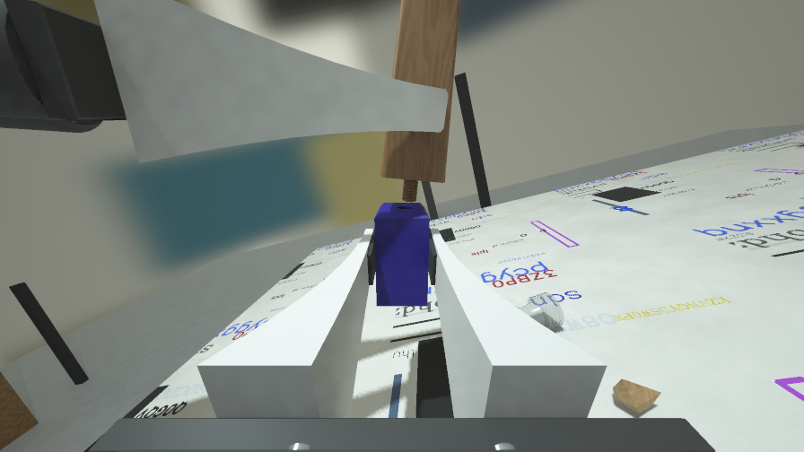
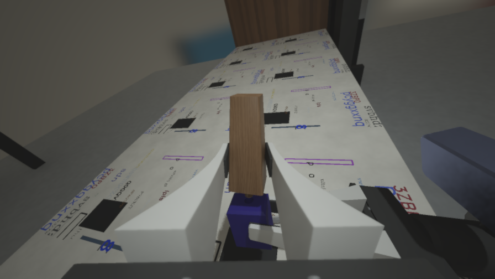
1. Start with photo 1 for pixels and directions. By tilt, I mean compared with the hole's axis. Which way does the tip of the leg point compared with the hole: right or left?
Left
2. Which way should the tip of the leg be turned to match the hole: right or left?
Right
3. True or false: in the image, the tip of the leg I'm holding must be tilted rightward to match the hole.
True
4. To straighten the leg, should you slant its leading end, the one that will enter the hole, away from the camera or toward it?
toward
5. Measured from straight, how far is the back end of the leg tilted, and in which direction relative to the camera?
8°, toward the camera
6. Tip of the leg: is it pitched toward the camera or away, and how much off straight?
Away, 8°
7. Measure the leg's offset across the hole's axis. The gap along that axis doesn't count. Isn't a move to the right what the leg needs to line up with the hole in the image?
No
